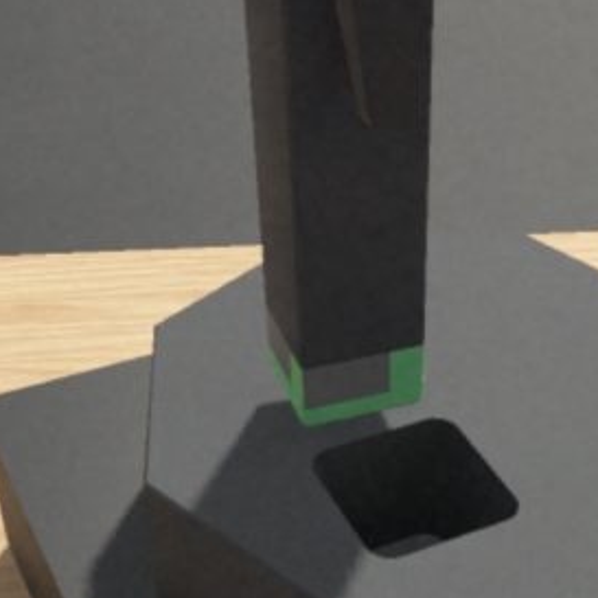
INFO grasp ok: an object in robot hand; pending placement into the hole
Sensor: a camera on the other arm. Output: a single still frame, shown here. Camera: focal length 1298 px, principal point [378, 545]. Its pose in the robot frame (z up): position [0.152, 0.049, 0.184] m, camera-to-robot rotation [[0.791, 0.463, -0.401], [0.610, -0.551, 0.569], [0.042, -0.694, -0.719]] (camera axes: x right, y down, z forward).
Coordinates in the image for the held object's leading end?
[344, 382]
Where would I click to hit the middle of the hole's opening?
[414, 484]
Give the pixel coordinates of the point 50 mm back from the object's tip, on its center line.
[336, 31]
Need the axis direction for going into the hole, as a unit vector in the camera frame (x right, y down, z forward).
[-0.04, 0.69, 0.72]
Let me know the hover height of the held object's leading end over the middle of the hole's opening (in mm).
5 mm
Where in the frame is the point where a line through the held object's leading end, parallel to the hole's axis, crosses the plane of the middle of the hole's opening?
[344, 408]
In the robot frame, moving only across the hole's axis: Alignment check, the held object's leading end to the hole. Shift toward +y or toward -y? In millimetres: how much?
-y, 6 mm
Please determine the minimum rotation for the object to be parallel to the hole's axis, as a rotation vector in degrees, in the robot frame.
[0, 3, 0]
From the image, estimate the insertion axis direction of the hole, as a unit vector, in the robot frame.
[0.00, 0.00, -1.00]
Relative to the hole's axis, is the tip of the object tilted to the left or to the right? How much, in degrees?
right, 3 degrees
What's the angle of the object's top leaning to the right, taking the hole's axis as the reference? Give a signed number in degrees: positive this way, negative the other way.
-3
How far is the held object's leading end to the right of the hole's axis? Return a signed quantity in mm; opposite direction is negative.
-10
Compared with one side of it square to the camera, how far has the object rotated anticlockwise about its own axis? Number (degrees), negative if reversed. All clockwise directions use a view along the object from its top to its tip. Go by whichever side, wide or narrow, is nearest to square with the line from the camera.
18
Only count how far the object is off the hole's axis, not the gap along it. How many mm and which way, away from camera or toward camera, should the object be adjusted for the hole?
15 mm toward the camera.
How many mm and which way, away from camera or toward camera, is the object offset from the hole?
15 mm away from the camera.
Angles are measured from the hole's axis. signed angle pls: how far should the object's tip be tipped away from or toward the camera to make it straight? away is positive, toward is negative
+2°
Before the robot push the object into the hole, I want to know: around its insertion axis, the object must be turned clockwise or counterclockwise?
Counterclockwise
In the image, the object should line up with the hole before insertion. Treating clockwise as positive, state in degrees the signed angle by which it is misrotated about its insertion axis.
+7°
